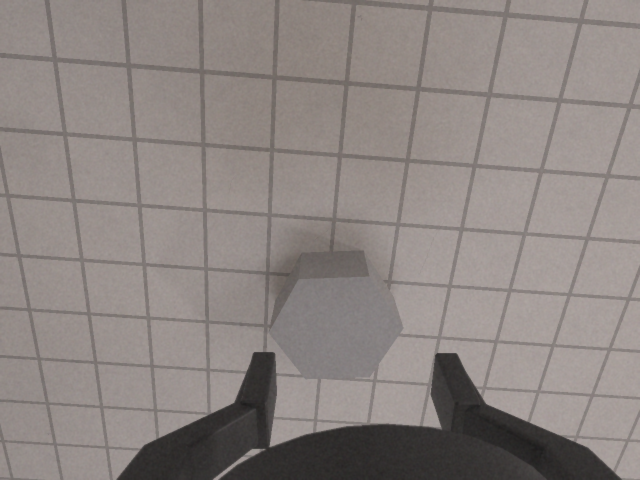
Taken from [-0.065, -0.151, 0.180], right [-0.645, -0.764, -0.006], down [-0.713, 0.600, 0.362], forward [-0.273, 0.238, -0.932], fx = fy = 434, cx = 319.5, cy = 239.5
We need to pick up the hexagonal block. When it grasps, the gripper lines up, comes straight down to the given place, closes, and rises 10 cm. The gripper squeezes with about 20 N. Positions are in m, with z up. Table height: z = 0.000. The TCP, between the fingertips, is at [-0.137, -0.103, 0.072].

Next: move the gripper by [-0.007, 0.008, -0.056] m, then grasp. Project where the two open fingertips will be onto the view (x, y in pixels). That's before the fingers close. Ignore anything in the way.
[285, 309] and [394, 310]

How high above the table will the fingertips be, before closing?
0.017 m

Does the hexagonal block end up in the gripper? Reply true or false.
false
